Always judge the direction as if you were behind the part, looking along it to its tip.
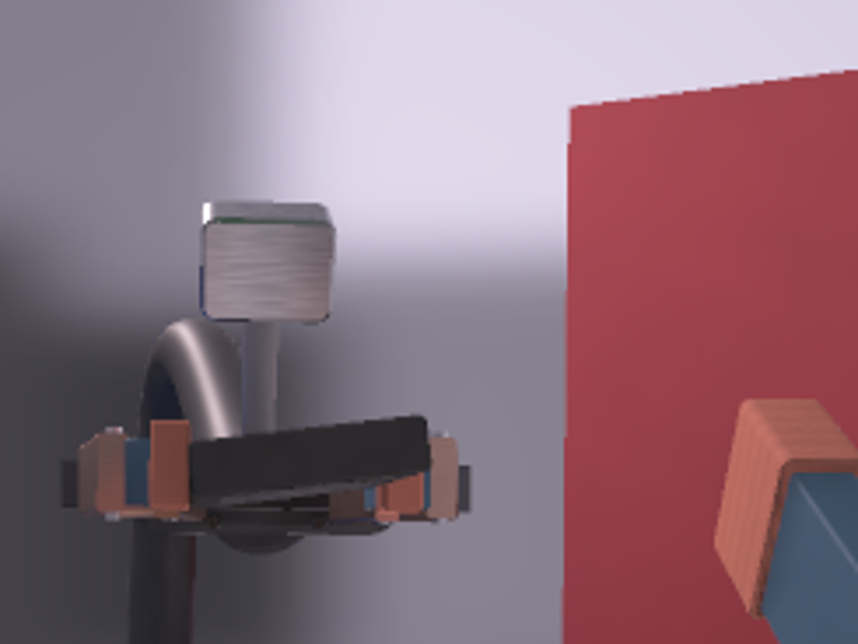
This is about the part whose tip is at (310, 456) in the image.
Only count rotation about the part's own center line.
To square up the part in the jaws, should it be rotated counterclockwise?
Yes
